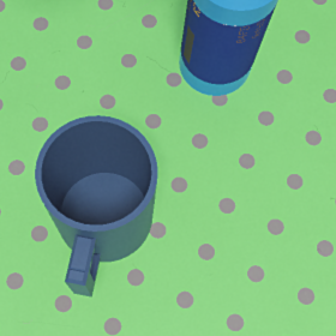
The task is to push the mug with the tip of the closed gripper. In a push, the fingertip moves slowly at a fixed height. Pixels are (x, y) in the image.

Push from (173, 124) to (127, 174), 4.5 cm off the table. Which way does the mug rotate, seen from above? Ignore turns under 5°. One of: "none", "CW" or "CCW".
none
